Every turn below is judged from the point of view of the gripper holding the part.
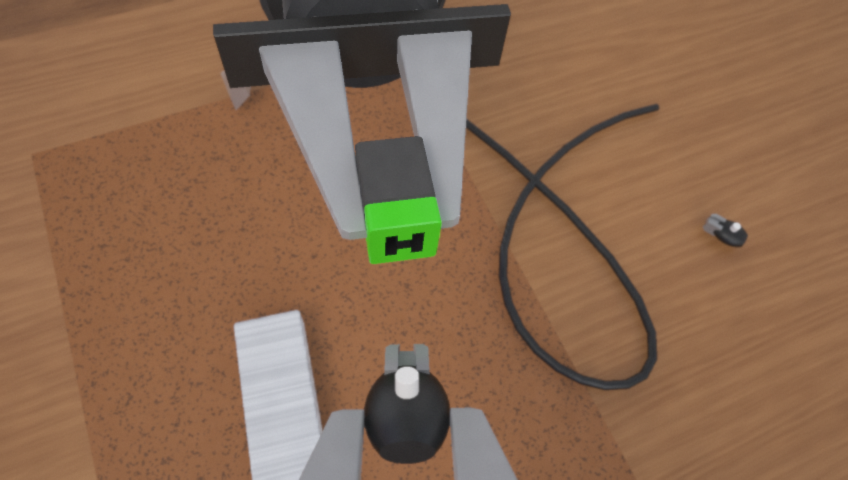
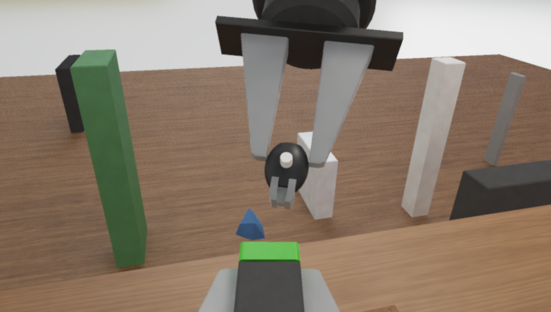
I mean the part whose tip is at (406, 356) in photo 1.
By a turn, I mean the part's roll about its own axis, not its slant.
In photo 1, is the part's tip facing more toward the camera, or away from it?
Away
